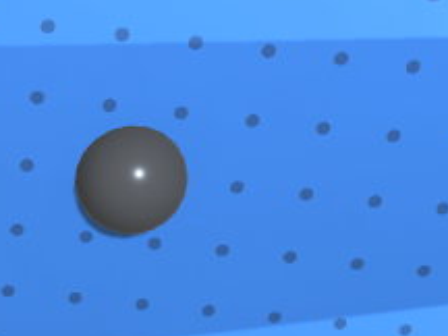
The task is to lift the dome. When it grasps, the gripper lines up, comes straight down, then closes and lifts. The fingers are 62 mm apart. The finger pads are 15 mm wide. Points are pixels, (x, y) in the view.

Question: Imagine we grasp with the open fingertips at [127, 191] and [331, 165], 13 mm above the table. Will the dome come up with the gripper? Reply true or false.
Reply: false
